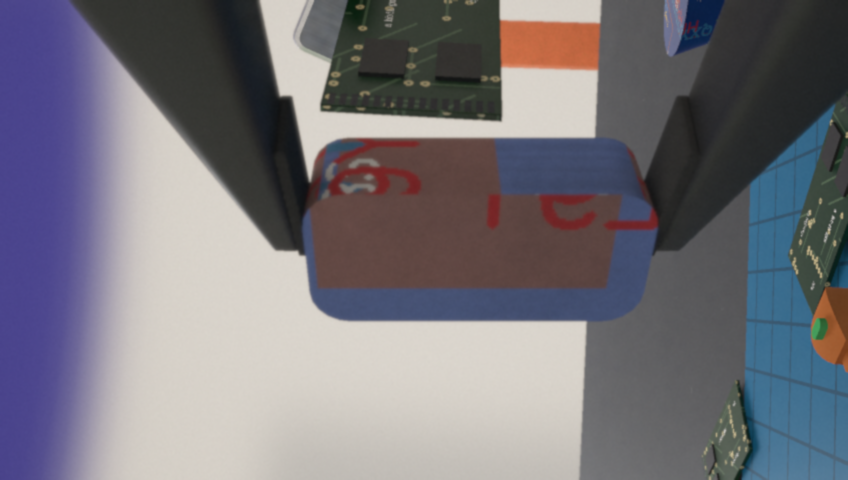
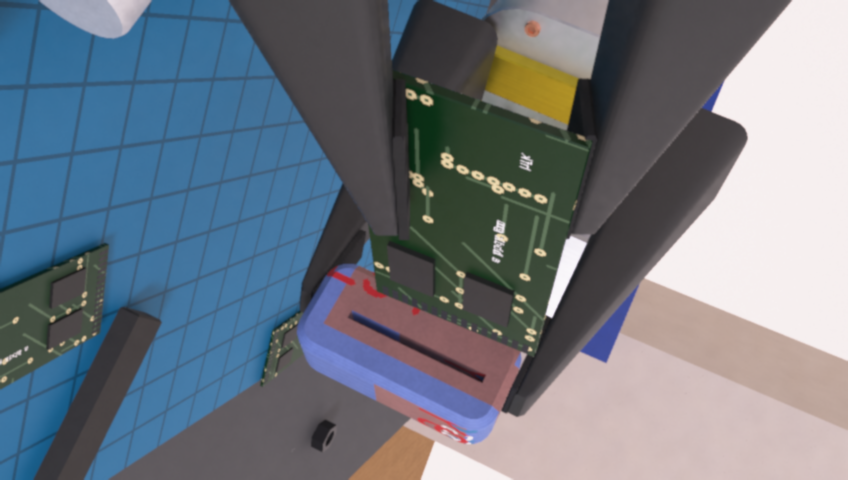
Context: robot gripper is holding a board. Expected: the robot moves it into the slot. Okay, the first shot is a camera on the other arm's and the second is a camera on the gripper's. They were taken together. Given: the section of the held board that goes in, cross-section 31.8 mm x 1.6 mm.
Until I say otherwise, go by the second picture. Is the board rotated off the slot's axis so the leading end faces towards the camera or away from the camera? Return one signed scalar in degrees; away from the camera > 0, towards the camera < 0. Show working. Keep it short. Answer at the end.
If it were straight, the board would be seen about 20° from end-on
It's seen about 24° from end-on
Its rear end leans 24 - 20 = 4° away from the camera, so its leading end points towards the camera
Final answer: -4
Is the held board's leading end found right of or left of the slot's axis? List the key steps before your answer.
Leading end at (455, 320), slot at (415, 345)
Gap along the axis ≈ 24.1 mm
Pushed straight in, it lands at (450, 359)
Its miss has a component of 35.2 px right
Scale that way ≈ 4.7 px/mm
Offset = 35.2 / 4.7 = 7.5 mm
Final answer: right
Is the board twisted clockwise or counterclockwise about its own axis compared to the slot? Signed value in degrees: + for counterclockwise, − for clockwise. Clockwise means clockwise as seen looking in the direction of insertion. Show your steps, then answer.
Across its leading end, its midline runs from (378, 288) to (535, 353)
Matched to the slot, that would run from (379, 286) to (534, 355)
So it's rolled about 2° counterclockwise
Final answer: 2
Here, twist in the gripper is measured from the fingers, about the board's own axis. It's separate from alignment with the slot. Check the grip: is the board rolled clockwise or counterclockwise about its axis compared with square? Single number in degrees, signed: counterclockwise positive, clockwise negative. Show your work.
Across its leading end, its midline runs from (378, 288) to (535, 353)
Square in the fingers, that would run from (369, 320) to (540, 320)
So it's rolled about 25° clockwise
Final answer: -25
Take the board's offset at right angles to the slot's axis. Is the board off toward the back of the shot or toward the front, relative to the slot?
Toward the front
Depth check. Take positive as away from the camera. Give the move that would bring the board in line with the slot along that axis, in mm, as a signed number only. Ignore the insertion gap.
+2.4
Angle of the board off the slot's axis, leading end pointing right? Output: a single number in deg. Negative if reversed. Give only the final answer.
1
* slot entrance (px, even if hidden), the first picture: (460, 196)
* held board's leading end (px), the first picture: (410, 113)
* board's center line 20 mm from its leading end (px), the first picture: (417, 55)
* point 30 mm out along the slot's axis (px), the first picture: (454, 100)
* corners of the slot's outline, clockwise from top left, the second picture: (351, 310), (486, 374), (482, 383), (347, 317)
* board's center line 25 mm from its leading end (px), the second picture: (458, 255)
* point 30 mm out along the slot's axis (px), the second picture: (416, 294)
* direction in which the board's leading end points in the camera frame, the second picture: [0.01, 0.50, 0.87]
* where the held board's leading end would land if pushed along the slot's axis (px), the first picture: (408, 193)
